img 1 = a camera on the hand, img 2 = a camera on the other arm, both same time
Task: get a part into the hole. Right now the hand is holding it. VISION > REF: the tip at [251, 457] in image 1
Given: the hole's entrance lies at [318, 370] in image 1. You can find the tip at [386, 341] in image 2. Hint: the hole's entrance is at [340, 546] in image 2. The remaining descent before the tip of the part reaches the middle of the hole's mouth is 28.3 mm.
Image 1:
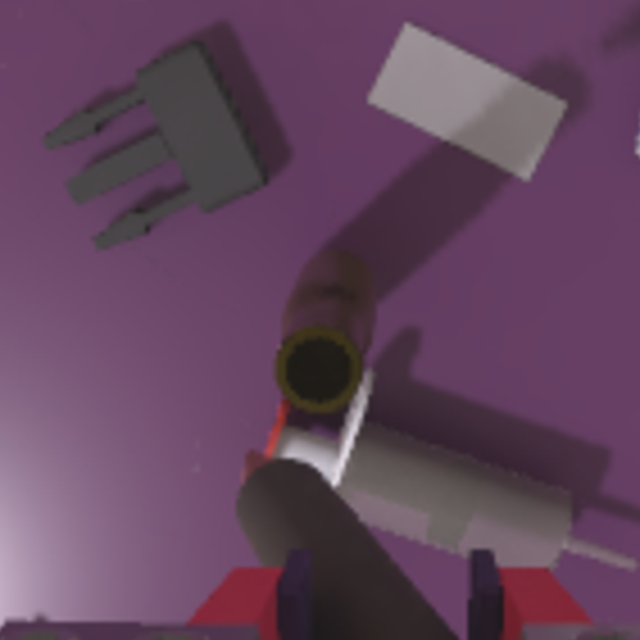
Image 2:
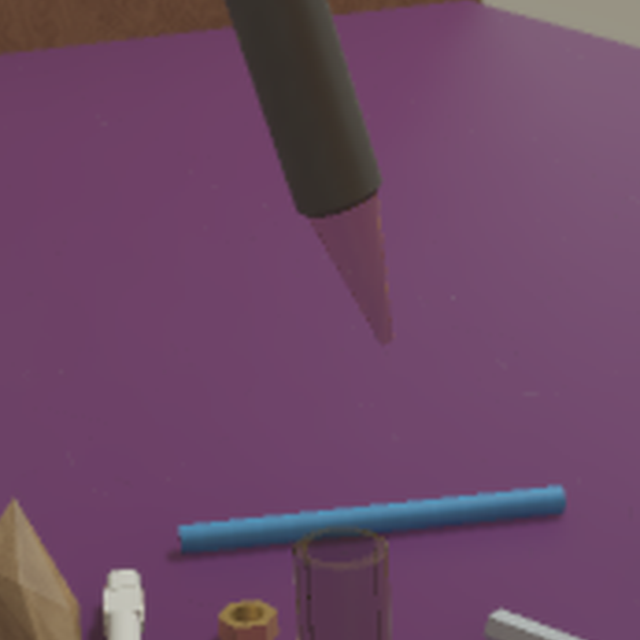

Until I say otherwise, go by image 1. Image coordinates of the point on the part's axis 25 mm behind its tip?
[291, 515]
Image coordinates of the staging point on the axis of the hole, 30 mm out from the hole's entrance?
[309, 415]
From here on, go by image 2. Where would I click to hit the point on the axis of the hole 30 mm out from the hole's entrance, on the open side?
[332, 349]
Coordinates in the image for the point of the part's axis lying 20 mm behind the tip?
[341, 203]
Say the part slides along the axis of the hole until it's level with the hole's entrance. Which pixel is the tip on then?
[390, 524]
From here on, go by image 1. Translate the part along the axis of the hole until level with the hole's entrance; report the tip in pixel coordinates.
[267, 409]
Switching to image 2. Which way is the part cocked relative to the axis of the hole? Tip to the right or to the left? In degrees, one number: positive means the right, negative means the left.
+16
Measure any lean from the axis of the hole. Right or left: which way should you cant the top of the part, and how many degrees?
Right, 16 degrees
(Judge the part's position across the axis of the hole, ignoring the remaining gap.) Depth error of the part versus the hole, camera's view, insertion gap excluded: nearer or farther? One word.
farther
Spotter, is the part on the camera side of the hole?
No
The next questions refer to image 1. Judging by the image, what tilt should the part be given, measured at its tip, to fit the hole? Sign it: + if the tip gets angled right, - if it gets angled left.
16°
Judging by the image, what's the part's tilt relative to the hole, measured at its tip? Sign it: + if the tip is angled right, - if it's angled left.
-16°
